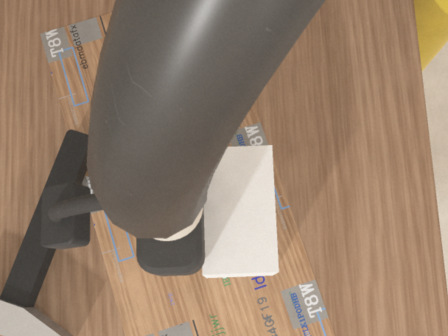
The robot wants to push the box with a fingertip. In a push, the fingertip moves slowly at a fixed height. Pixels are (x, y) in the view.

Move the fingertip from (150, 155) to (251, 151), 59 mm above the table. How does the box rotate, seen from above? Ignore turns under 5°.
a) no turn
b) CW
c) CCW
b
